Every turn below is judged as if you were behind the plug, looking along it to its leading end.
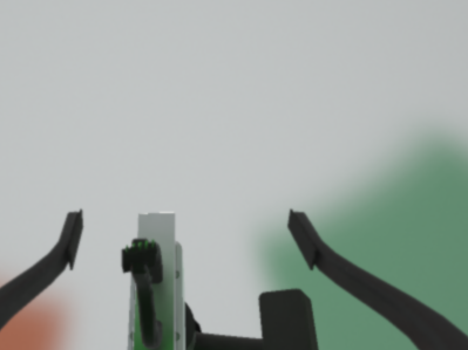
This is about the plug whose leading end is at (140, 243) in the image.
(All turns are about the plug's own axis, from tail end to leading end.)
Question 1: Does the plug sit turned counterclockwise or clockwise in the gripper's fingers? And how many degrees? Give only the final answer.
clockwise, 15.8°
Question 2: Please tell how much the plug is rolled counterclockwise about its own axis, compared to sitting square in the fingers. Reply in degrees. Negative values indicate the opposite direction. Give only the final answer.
-15.8
